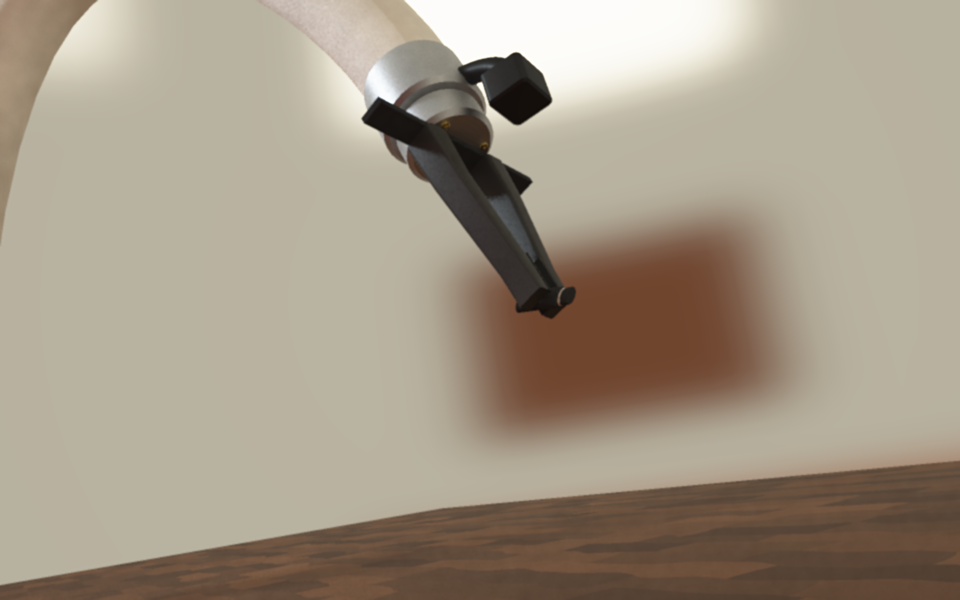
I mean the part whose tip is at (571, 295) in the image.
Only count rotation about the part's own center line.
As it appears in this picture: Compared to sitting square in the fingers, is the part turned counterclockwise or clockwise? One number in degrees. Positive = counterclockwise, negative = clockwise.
-32
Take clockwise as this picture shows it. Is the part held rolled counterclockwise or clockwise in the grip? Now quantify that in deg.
clockwise, 32°
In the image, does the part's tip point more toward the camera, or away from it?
toward
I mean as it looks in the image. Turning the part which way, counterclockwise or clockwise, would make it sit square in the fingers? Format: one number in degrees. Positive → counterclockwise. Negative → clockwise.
32
